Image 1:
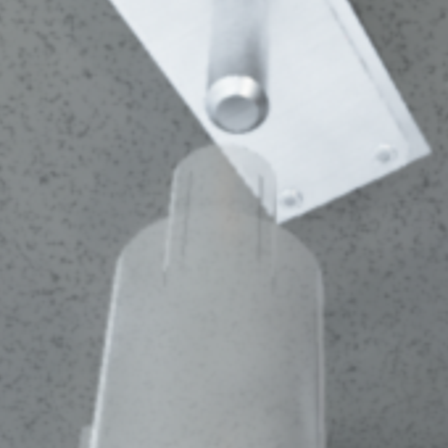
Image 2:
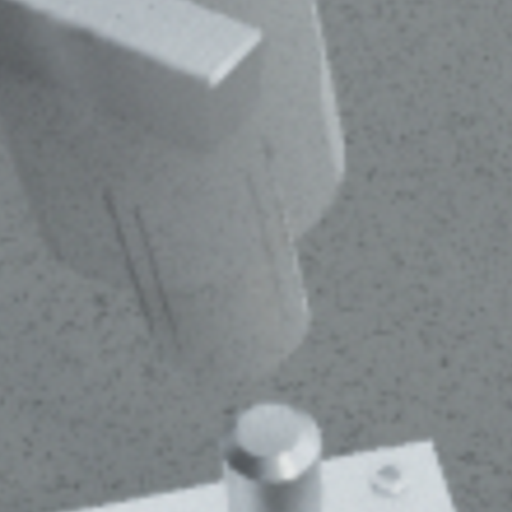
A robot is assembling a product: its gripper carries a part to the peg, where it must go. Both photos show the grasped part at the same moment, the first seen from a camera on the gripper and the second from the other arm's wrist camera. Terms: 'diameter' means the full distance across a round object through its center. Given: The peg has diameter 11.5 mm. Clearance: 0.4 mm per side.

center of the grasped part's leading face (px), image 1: (225, 182)
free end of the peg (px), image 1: (236, 112)
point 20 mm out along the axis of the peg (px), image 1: (234, 182)
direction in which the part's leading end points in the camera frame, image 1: [0.02, -0.81, 0.59]
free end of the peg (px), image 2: (268, 430)
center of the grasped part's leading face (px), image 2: (230, 328)
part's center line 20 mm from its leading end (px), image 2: (191, 191)
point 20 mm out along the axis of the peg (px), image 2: (256, 315)
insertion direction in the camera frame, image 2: [0.21, 0.60, 0.77]
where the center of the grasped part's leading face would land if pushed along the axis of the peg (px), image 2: (240, 411)
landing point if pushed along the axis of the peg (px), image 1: (228, 132)

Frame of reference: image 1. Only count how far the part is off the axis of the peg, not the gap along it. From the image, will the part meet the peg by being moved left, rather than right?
No

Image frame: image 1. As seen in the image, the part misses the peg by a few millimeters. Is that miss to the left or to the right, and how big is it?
To the left, 1.4 mm

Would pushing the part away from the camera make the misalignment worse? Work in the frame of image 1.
Yes

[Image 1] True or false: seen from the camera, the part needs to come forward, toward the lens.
True

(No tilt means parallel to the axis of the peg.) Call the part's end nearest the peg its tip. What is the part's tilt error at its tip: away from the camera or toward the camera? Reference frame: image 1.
The tip is off by 7° toward the camera.

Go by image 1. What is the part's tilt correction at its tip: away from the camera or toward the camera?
The tip needs 7° away from the camera.

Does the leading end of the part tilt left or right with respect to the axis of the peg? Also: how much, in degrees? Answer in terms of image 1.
1 deg right
